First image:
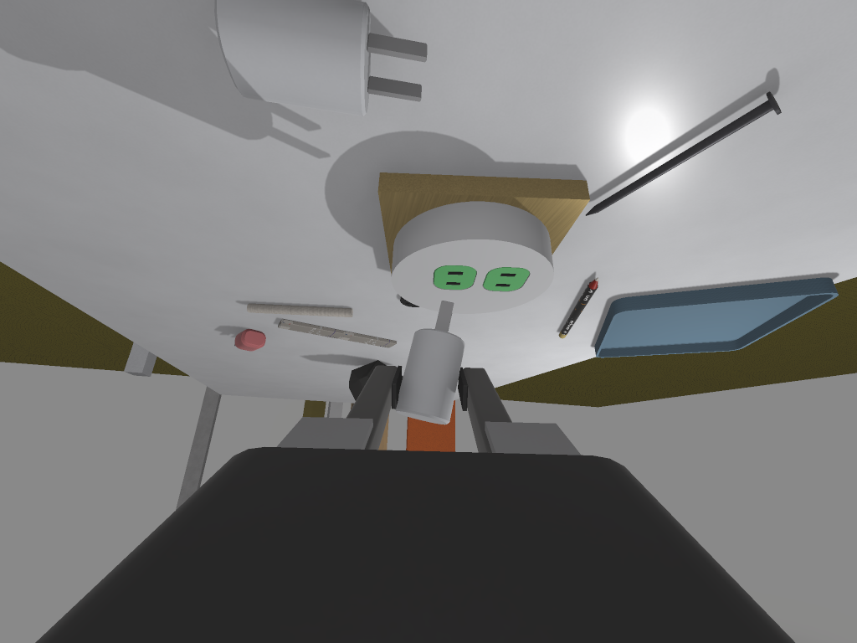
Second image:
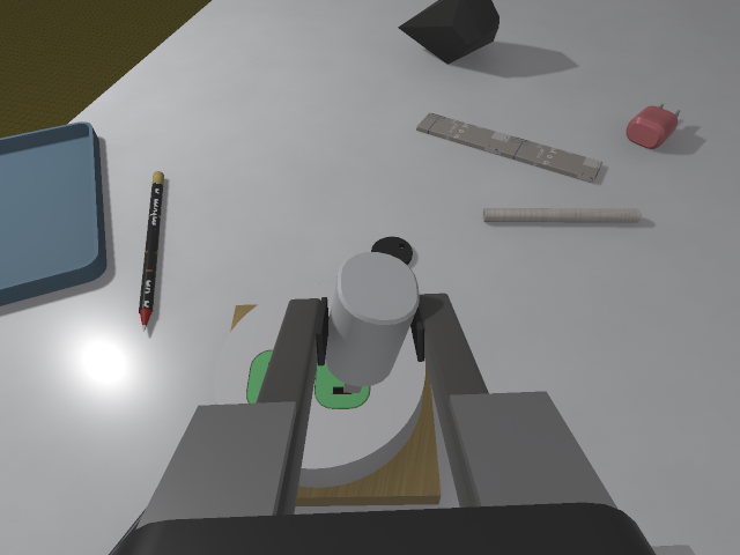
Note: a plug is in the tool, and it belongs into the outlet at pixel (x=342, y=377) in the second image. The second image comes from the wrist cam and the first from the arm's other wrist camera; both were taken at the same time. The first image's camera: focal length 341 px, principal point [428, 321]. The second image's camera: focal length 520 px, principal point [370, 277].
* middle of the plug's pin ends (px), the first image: [447, 306]
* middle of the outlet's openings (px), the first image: [454, 278]
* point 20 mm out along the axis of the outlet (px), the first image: [454, 310]
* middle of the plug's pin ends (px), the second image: [351, 376]
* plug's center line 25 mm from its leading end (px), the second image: [361, 341]
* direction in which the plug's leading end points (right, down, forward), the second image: [-0.18, 0.64, 0.75]
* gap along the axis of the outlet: 23.2 mm
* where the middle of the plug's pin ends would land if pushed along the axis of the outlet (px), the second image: [353, 404]
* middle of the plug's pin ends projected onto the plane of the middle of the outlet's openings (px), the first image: [447, 266]

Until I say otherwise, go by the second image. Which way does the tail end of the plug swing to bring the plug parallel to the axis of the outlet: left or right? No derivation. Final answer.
left

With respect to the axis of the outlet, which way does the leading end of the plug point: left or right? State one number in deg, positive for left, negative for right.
+12

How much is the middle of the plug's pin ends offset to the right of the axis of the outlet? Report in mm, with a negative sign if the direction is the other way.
+3.4

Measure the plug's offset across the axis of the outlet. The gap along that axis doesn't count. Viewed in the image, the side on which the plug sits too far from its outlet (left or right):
Right

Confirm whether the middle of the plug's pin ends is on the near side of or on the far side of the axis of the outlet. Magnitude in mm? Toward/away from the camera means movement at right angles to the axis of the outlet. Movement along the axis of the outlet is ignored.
13.5 mm to the near side

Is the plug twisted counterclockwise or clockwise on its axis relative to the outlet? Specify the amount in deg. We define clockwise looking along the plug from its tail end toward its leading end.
1° counterclockwise
